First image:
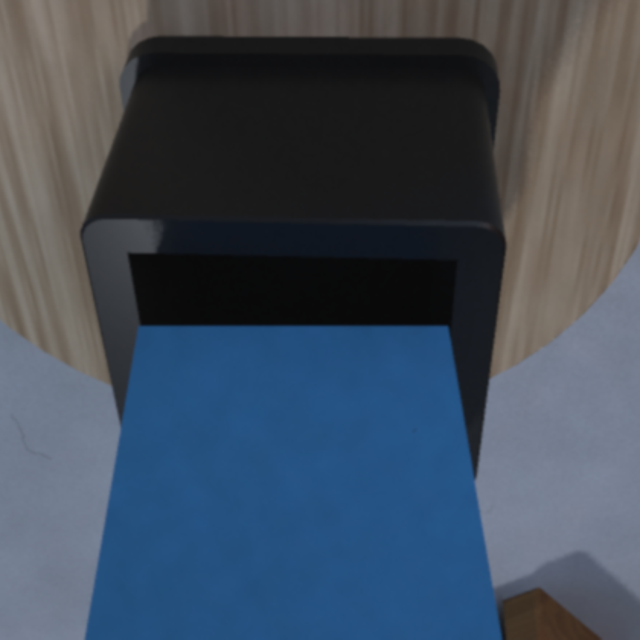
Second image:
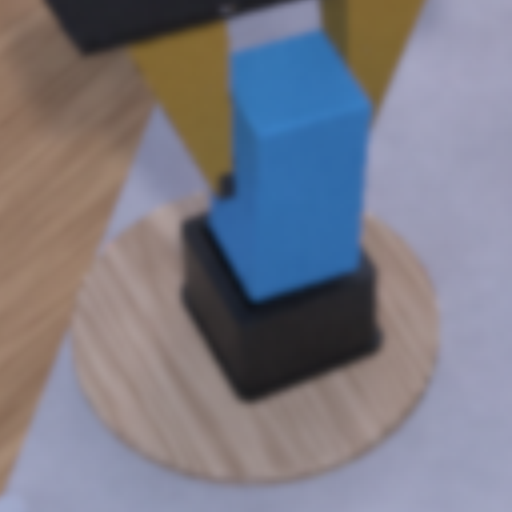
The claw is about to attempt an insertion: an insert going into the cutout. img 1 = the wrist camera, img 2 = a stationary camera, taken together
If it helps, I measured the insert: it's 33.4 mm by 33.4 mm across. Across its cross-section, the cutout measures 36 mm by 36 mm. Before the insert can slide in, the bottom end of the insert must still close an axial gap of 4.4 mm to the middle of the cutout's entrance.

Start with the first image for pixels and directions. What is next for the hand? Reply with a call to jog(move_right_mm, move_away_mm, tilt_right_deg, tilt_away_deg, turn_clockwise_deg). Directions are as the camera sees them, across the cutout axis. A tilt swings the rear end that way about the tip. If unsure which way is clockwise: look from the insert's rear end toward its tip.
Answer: jog(-0.3, -4.1, -4, 1, -2)
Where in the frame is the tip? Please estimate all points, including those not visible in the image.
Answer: (293, 420)
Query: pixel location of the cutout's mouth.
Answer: (295, 369)
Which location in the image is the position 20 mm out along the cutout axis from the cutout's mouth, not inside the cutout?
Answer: (282, 512)
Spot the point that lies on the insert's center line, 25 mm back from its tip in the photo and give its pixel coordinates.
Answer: (293, 614)
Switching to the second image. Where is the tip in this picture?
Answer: (282, 247)
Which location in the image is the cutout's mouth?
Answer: (277, 247)
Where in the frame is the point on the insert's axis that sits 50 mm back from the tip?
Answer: (288, 127)
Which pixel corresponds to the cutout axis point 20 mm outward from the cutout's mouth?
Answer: (275, 203)
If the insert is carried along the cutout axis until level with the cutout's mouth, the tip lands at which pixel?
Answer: (283, 257)
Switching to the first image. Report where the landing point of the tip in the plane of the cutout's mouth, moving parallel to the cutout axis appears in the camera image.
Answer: (295, 392)
